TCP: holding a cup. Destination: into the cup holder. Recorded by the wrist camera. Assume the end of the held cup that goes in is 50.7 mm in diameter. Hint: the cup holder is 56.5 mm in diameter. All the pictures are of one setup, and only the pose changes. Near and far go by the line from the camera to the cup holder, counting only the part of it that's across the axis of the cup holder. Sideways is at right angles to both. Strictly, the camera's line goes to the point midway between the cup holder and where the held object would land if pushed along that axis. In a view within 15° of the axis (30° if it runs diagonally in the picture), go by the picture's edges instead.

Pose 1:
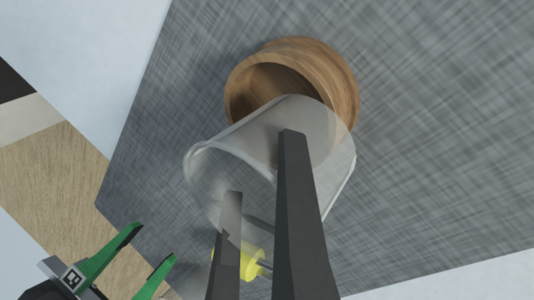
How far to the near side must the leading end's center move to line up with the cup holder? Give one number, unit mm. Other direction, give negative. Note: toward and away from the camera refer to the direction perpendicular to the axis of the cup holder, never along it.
-7.0

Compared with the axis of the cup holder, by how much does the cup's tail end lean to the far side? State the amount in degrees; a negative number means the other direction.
+9

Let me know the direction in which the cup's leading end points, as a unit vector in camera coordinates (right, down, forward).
[0.59, -0.54, 0.60]

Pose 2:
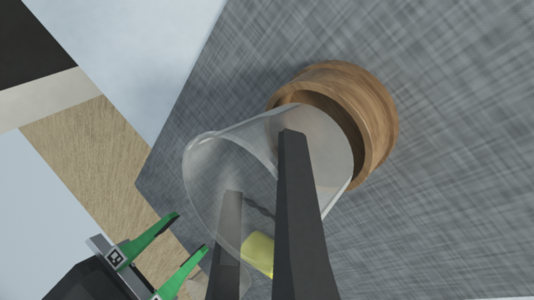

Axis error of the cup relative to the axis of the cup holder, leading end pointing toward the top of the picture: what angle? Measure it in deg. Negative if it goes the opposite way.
-3

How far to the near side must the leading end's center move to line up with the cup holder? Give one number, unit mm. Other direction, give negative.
-3.4

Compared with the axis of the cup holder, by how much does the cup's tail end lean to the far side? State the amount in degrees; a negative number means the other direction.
-3

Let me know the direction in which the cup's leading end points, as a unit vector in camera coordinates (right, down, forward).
[0.62, -0.41, 0.67]
